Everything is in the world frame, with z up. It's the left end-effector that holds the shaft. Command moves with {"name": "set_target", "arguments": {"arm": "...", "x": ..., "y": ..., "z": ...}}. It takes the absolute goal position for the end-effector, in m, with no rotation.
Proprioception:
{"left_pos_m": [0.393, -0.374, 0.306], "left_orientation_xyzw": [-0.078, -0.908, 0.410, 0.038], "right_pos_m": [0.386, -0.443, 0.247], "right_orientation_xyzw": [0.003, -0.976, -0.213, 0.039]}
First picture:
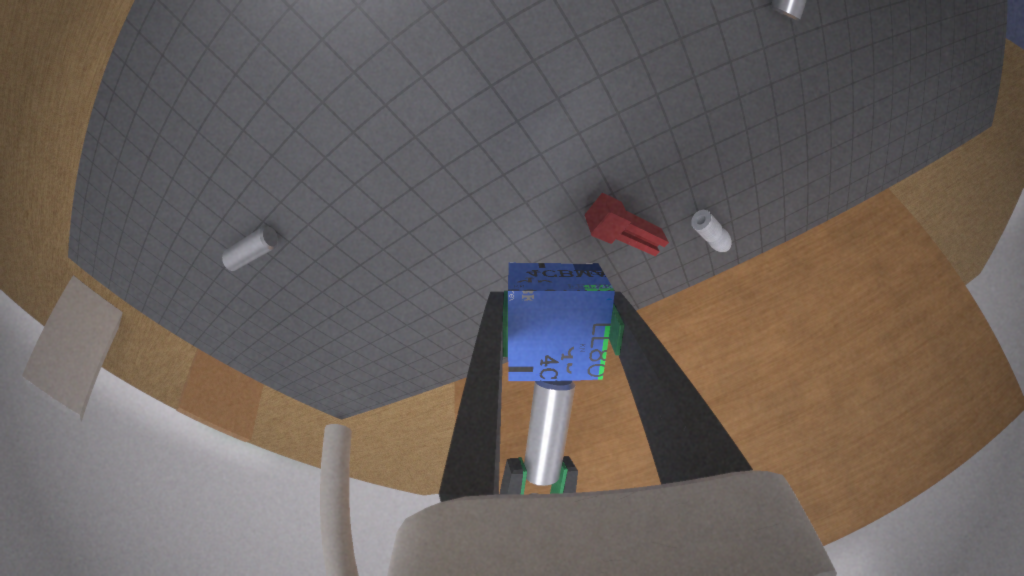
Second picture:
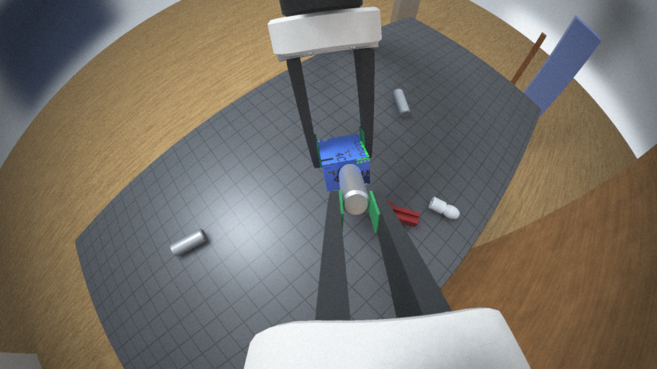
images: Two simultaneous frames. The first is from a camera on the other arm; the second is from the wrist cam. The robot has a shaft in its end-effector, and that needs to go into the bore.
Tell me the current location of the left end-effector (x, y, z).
[0.393, -0.374, 0.306]

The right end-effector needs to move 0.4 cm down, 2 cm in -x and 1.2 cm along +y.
{"name": "set_target", "arguments": {"arm": "right", "x": 0.366, "y": -0.431, "z": 0.243}}

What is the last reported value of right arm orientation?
[0.003, -0.976, -0.213, 0.039]
